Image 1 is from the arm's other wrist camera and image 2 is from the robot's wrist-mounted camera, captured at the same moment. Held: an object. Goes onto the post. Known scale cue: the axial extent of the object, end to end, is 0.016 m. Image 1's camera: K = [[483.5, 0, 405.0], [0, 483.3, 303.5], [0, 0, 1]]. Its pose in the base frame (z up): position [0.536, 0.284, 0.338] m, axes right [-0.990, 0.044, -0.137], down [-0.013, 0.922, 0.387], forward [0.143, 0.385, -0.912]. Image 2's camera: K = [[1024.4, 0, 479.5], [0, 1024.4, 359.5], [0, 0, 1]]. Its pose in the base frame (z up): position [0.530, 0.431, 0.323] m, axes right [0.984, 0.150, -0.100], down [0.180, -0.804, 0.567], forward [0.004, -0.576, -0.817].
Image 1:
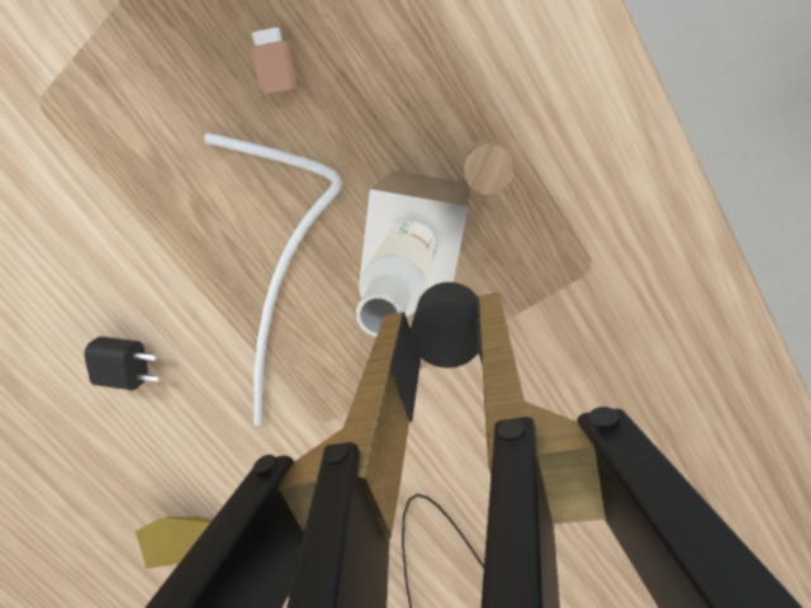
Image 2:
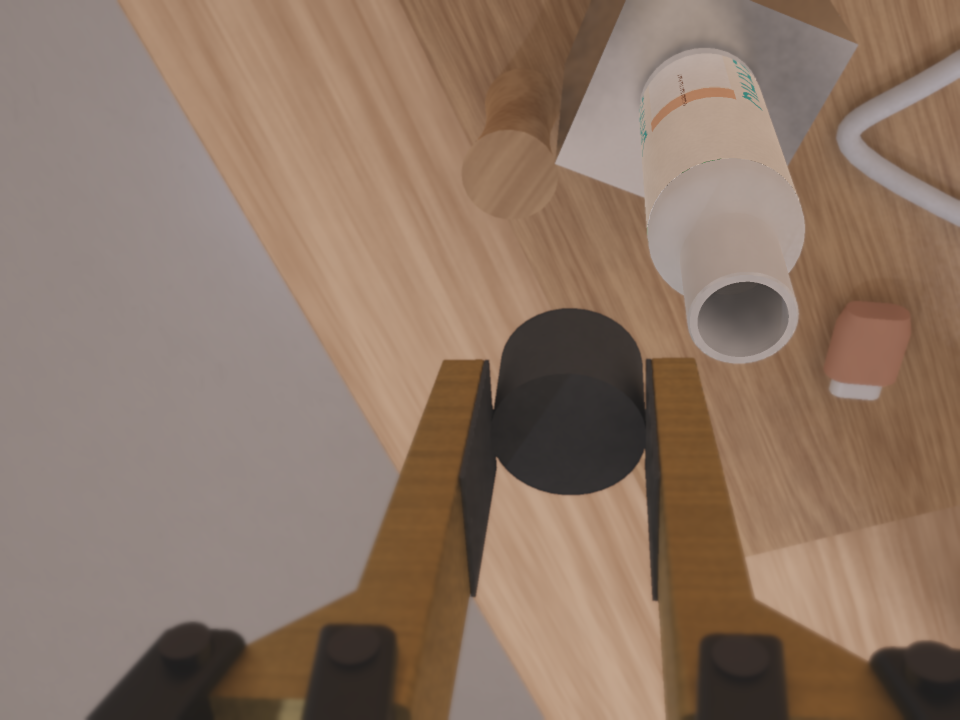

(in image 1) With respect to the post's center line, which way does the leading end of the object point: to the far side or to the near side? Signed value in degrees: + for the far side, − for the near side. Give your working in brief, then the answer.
Leading end at (449, 312)
10 mm back along its center line: (447, 326)
If it were straight, that would be at (447, 326)
The difference has a component of 0.1 px to the far side
At about 3.08 px/mm, that's 0.1 / 3.08 = 0.0 mm
Its tail end leans asin(0.0 / 10) = 0° that way
So: 0

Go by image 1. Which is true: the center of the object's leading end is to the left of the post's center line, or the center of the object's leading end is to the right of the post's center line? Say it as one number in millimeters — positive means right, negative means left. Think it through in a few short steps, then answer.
Leading end at (449, 312), post at (379, 316)
Gap along the axis ≈ 11.0 mm
Pushed straight on, it lands at (451, 299)
Its miss has a component of 63.8 px right
Scale that way ≈ 2.94 px/mm
Offset = 63.8 / 2.94 = 21.7 mm
So: 21.7

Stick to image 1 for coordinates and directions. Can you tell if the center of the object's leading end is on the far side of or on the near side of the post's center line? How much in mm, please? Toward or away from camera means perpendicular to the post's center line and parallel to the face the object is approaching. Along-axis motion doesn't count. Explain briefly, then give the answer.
Image 1: leading end at (449, 312), post at (379, 316)
Image 2: leading end at (571, 367), post at (742, 320)
Let g be the gap along the axis, d the offset away from image 1's camera, and s the offset to the right in image 1
s ≈ 21.7 mm
In image 1 it looks -10.1 mm out along the axis: 0.45 g + 0.88 d - 0.13 s = -10.1
In image 2 it looks 1.8 mm out along the axis: 0.55 g - 0.6 d - 0.58 s = 1.8
Solving: g = 11.0 mm, d = -13.9 mm
So: near side, 13.9 mm
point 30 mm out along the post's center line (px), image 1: (359, 358)
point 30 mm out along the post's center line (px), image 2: (768, 445)
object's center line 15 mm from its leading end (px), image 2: (568, 430)
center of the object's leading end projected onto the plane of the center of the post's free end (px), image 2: (573, 326)
